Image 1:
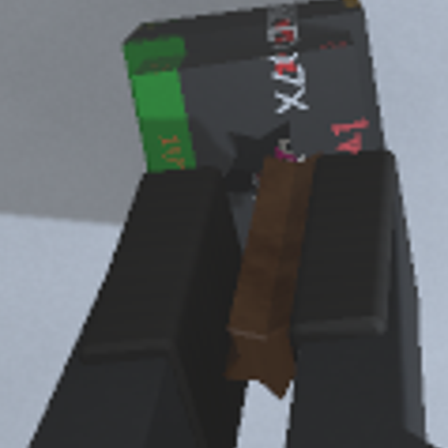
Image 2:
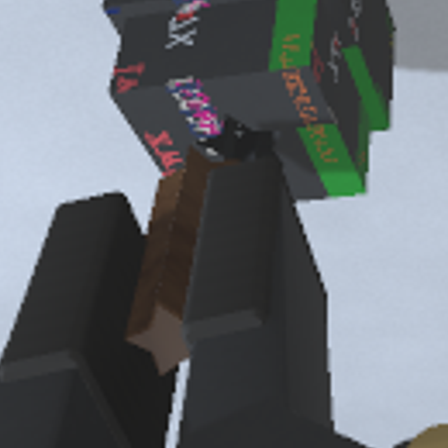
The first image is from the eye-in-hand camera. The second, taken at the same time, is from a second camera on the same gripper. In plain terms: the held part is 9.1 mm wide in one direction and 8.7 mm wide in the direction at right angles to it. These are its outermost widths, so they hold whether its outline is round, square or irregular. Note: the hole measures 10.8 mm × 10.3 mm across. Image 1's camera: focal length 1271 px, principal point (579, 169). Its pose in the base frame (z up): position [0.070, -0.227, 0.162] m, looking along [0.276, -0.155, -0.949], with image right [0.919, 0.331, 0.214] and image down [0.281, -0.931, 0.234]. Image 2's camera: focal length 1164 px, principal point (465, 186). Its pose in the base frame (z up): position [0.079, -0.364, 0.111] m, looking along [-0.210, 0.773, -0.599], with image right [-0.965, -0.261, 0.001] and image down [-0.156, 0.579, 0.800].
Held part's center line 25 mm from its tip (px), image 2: (177, 327)
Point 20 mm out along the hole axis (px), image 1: (259, 219)
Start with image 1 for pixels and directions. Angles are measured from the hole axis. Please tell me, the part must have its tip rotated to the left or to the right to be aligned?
To the left.
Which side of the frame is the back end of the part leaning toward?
Left
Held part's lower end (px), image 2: (204, 179)
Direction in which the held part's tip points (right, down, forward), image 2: [-0.09, -0.55, 0.83]
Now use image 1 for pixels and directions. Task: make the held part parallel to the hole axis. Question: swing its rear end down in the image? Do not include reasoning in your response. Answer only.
No
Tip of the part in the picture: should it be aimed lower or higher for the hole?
lower
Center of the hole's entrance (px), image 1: (264, 167)
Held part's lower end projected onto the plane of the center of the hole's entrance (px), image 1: (301, 172)
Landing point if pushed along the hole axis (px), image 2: (210, 144)
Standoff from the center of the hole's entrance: 5 mm
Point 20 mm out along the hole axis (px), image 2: (222, 299)
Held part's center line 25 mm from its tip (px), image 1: (273, 347)
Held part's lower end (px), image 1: (301, 183)
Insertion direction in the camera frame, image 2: [0.00, -0.80, 0.60]
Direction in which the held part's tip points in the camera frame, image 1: [-0.09, -0.55, 0.83]
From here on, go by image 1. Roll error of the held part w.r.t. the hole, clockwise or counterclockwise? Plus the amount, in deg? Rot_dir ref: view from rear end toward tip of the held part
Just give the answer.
0 deg
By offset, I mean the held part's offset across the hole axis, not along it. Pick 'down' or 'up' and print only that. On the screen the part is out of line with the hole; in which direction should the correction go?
up
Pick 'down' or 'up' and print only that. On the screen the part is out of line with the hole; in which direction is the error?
down
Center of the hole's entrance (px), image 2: (244, 146)
